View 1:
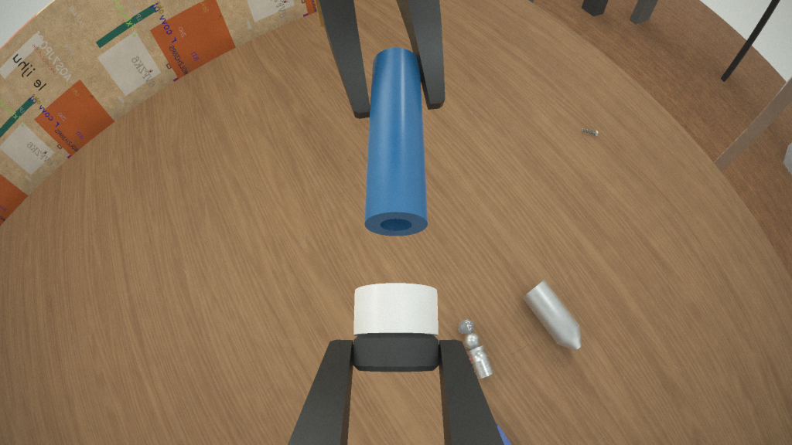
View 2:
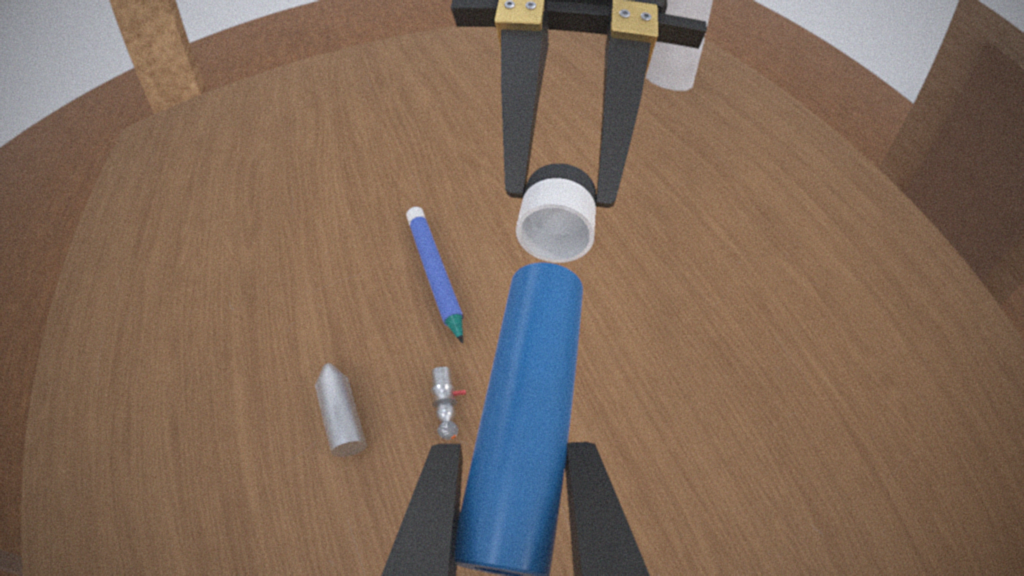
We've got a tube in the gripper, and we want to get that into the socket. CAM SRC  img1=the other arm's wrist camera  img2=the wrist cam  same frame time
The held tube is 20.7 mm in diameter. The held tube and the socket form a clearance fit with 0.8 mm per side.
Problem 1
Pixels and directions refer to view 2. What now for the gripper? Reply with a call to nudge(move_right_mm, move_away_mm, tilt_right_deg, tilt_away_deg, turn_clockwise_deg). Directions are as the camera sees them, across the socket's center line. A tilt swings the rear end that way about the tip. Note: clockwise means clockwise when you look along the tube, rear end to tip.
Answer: nudge(0.0, -0.2, 0, 0, 0)
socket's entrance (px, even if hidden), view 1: [396, 292]
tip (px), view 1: [396, 225]
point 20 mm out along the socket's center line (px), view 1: [396, 231]
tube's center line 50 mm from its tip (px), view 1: [396, 108]
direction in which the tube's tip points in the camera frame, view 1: [0.00, 0.92, -0.39]
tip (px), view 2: [546, 287]
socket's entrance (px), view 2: [554, 235]
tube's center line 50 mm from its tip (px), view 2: [519, 455]
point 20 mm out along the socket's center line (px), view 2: [548, 281]
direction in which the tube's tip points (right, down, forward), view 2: [0.16, -0.75, 0.64]
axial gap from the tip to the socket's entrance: 22.2 mm
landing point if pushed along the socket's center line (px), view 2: [554, 235]
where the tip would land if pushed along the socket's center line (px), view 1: [396, 292]
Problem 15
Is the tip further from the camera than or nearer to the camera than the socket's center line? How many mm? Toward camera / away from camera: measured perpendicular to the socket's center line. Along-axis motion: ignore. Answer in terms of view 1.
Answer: further, 0.2 mm
